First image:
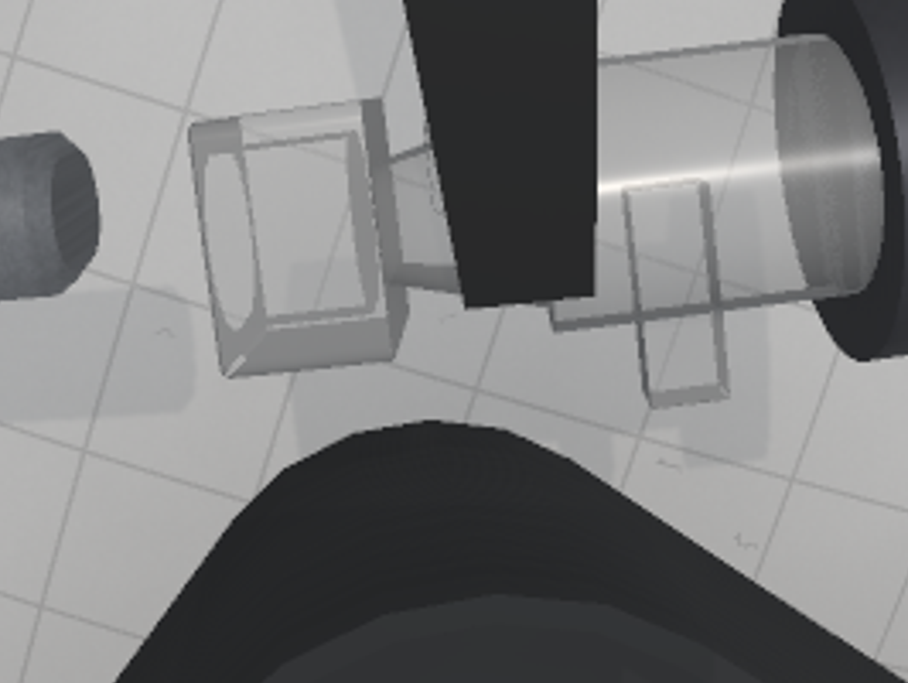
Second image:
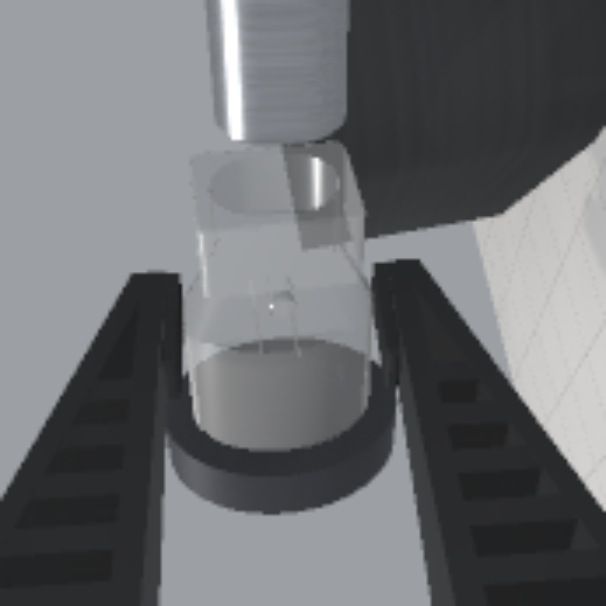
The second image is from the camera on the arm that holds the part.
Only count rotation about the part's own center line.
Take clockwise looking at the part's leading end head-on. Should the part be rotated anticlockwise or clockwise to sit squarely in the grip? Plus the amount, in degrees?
clockwise, 5°
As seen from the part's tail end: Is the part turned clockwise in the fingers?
yes
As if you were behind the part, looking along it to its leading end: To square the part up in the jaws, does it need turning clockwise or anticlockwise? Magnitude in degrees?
anticlockwise, 5°
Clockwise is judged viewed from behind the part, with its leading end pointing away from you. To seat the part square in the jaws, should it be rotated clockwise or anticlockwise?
anticlockwise
